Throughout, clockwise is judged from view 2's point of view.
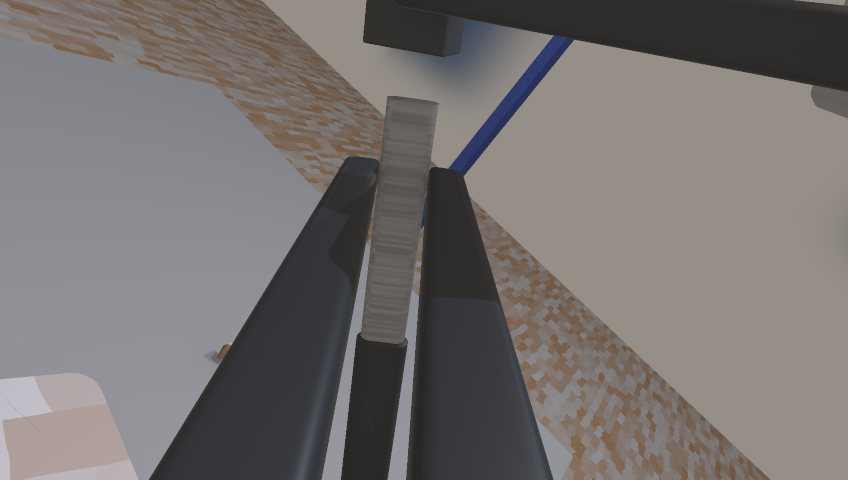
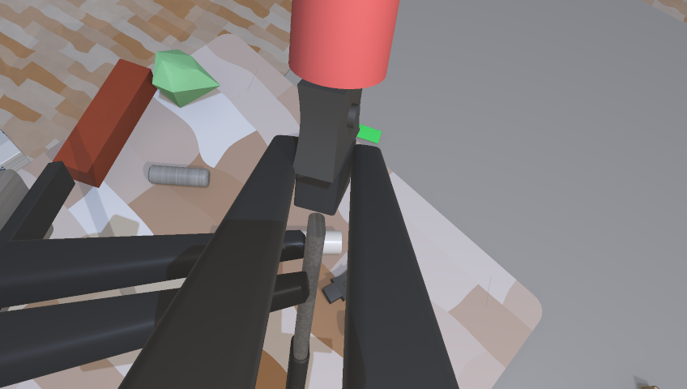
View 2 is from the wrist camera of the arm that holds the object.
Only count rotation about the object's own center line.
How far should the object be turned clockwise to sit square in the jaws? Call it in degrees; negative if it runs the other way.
-13
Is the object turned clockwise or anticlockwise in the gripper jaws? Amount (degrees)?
clockwise, 13°
